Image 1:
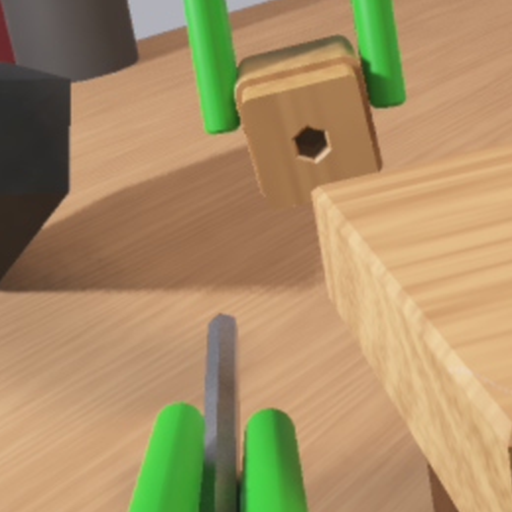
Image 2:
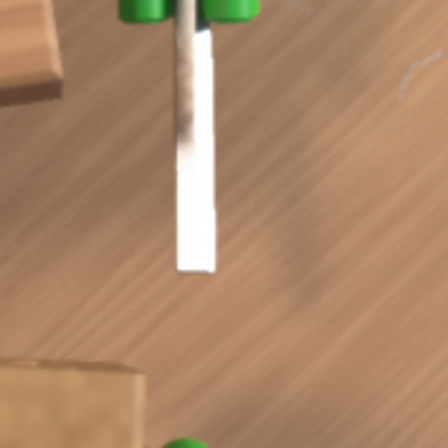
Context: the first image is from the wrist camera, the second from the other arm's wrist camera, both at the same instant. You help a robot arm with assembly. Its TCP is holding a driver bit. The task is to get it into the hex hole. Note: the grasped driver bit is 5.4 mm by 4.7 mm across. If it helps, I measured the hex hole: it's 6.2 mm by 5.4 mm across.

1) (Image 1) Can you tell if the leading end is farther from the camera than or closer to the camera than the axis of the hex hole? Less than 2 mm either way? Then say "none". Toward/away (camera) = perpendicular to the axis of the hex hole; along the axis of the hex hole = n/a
Farther

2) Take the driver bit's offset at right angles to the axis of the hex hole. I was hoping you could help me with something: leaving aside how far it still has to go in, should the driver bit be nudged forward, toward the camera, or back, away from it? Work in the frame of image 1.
forward

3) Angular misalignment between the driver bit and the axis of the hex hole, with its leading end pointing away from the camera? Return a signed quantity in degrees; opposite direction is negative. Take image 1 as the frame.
1

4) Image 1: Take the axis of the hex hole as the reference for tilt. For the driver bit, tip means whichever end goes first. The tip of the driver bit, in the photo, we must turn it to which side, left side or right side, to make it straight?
right

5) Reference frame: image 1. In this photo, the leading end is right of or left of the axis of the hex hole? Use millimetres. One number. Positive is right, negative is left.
-15.3

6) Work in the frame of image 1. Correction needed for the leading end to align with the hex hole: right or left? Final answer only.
Right
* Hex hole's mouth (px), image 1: [311, 144]
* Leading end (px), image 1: [223, 325]
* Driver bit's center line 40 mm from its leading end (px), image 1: [220, 498]
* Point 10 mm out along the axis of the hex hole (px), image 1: [314, 165]
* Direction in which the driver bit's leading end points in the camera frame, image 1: [-0.03, -0.28, 0.96]
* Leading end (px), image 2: [194, 273]
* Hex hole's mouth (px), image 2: [38, 363]
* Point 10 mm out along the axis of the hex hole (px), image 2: [43, 267]
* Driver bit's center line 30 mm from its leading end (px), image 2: [191, 50]
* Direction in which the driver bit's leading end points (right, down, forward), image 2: [-0.01, 0.98, -0.22]
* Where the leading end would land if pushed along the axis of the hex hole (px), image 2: [192, 361]
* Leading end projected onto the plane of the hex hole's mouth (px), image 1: [226, 291]

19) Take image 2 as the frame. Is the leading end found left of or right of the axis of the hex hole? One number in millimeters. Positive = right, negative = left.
17.9

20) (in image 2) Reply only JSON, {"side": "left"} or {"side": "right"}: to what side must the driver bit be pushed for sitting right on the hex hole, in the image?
{"side": "left"}
